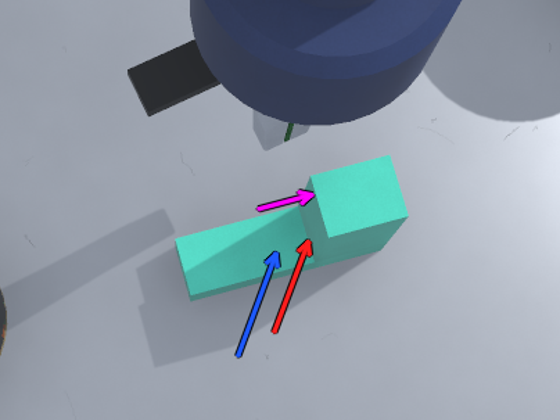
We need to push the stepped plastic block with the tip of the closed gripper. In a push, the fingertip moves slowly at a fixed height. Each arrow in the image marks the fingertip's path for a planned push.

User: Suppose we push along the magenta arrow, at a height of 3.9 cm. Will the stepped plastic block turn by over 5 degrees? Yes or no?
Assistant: Yes
